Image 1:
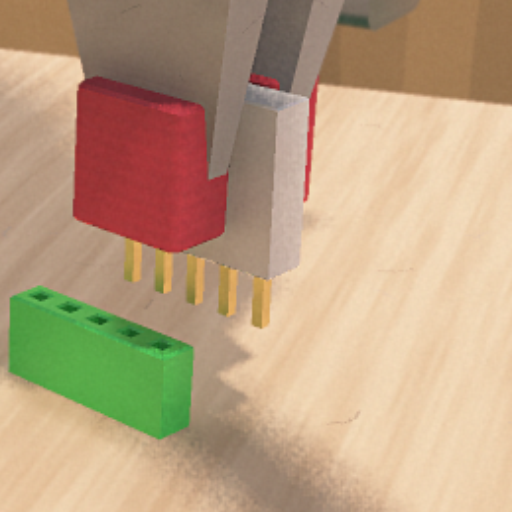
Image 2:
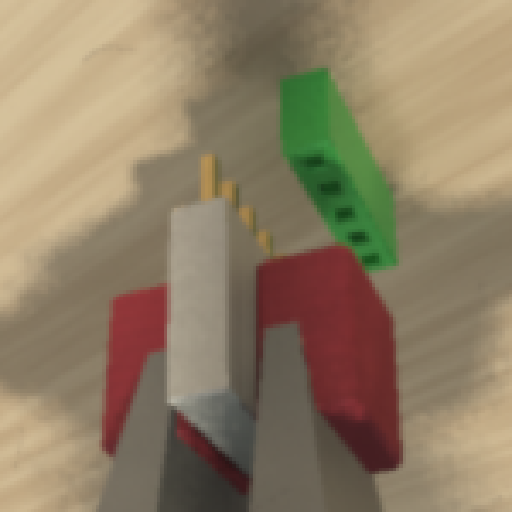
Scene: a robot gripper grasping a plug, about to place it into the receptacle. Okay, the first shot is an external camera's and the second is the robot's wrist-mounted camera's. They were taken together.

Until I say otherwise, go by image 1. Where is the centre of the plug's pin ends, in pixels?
(194, 301)

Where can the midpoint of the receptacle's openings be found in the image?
(99, 319)

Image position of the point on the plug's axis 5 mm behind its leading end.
(195, 265)

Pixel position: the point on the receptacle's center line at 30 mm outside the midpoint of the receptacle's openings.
(108, 96)

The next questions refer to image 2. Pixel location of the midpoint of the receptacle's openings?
(344, 215)

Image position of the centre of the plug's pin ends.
(247, 210)

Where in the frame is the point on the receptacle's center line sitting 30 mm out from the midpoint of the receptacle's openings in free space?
(355, 449)

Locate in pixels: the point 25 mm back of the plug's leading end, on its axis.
(252, 410)

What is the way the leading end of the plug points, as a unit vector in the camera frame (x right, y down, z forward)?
[-0.02, -0.87, 0.49]

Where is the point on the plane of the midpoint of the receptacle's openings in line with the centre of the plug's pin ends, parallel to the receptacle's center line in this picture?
(247, 194)

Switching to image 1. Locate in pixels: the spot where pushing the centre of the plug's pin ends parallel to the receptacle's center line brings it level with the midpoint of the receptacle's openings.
(193, 318)

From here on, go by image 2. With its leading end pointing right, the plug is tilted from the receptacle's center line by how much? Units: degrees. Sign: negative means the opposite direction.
-1.2

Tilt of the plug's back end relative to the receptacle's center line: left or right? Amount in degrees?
Right, 1.2°
